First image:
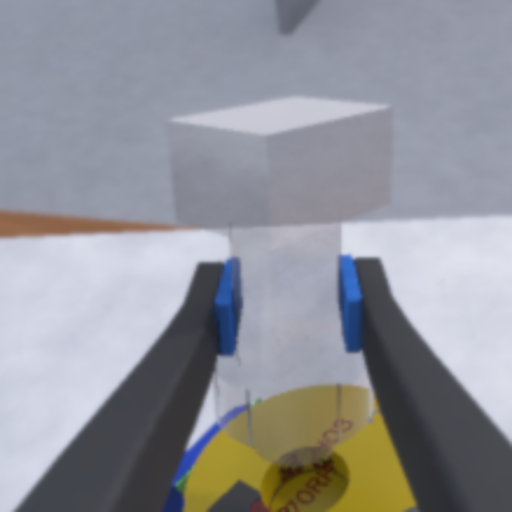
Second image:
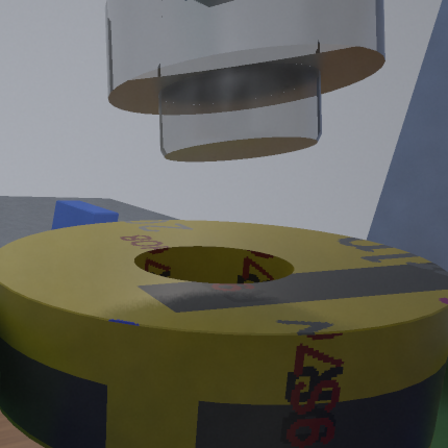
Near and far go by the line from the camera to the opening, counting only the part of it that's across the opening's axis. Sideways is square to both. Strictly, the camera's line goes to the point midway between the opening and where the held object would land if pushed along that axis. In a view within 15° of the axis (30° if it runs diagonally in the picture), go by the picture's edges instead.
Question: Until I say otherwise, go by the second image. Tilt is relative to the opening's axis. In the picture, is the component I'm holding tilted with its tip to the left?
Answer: No
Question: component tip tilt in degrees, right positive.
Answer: 6
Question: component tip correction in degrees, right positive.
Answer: -6
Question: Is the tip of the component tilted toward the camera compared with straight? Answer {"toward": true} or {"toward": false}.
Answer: {"toward": true}
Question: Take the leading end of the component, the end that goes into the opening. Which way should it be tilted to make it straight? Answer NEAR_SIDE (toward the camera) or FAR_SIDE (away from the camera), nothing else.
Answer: FAR_SIDE
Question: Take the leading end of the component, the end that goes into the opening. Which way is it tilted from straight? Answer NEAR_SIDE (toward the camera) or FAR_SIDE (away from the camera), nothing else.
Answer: NEAR_SIDE
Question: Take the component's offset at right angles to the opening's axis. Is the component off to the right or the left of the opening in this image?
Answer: The right
